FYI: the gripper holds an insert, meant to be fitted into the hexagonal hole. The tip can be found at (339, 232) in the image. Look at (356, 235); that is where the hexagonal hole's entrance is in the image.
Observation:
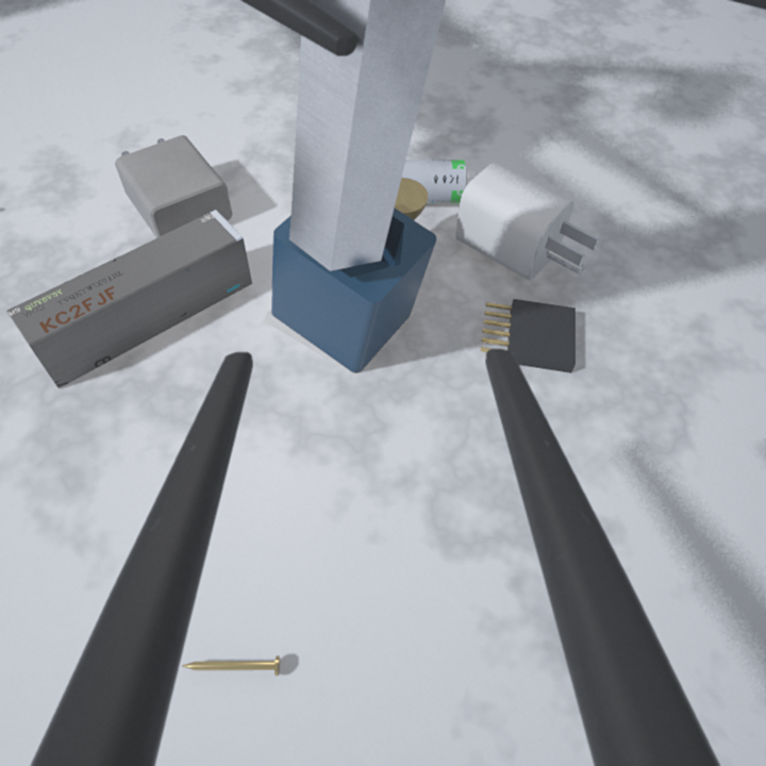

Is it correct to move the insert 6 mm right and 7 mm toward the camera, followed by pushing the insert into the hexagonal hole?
No. That move goes the wrong way. Twist the insert 4 deg counterclockwise, as seen from its tail end. Move the insert 6 mm right and 7 mm away from the camera. Then push it straight in.

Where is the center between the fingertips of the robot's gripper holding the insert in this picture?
(399, 16)

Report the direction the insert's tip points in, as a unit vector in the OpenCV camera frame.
[-0.16, 0.48, 0.86]

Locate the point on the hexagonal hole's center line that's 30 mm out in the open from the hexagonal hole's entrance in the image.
(368, 174)

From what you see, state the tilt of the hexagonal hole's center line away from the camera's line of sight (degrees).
42 deg

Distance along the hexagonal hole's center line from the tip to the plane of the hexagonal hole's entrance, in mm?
8 mm

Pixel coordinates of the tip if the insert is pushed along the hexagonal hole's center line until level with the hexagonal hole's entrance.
(337, 247)
